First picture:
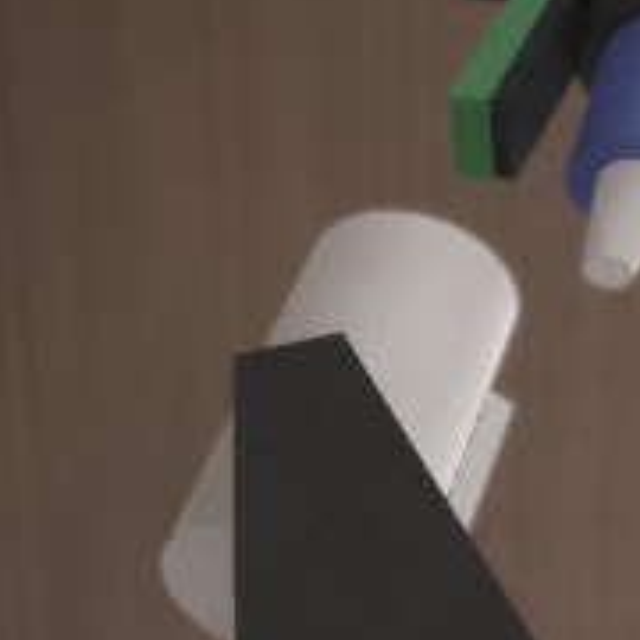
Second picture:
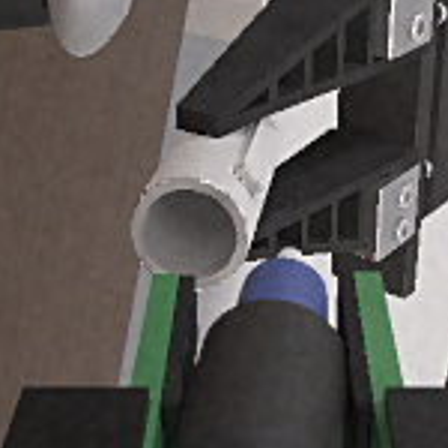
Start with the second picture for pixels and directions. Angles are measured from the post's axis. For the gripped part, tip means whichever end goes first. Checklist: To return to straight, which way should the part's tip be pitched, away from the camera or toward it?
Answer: The tip should be pitched 3° away from the camera.
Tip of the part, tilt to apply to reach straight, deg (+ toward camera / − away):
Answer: -3°
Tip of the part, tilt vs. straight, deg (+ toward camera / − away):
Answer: 3°
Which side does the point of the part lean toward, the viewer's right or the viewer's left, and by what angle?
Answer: The viewer's left, 2°
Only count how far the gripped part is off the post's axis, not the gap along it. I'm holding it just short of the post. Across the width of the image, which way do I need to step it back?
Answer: To the right.
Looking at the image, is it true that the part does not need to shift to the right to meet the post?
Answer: No
